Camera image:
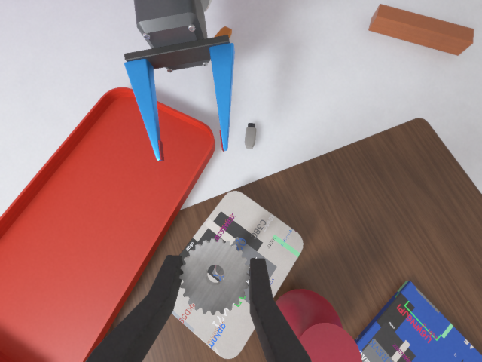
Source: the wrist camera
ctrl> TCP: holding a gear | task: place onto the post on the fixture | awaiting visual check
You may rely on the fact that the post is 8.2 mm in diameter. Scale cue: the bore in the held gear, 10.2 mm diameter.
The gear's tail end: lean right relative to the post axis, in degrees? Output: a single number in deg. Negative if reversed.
0
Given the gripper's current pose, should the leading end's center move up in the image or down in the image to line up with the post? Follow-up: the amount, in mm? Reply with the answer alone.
up, 0.9 mm
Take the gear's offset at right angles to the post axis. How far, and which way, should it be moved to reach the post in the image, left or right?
1.9 mm right
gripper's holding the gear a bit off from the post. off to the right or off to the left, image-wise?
to the left
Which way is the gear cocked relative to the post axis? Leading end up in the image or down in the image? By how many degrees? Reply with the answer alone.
0 deg
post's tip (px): (220,269)
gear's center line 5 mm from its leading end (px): (215,274)
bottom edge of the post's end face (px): (220,274)
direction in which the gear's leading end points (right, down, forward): [-0.02, 0.28, 0.96]
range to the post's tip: 13.6 cm
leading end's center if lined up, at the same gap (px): (219,271)
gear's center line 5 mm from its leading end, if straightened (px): (215,274)
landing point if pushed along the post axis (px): (217,270)
